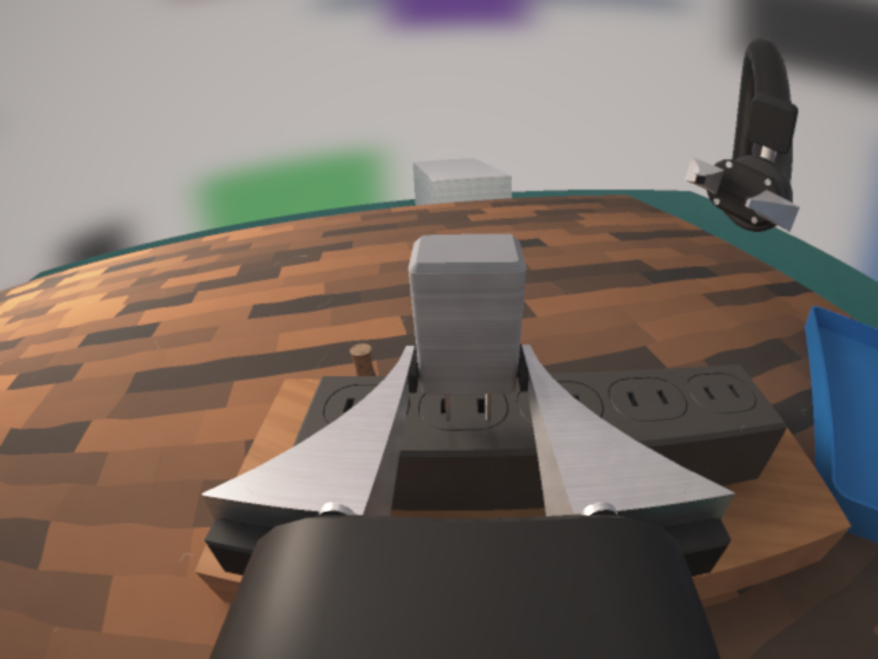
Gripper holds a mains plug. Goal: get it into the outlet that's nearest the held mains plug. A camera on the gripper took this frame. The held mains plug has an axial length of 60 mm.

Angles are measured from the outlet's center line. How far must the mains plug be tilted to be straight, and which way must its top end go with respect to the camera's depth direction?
7 degrees, top end away from the camera
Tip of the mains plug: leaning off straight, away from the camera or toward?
Away
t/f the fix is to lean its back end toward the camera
false
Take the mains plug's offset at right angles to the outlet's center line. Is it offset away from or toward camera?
Toward
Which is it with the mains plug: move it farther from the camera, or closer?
Move it farther from the camera, 9.1 mm.
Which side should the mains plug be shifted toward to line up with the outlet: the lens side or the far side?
the far side
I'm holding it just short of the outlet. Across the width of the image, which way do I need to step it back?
To the left.
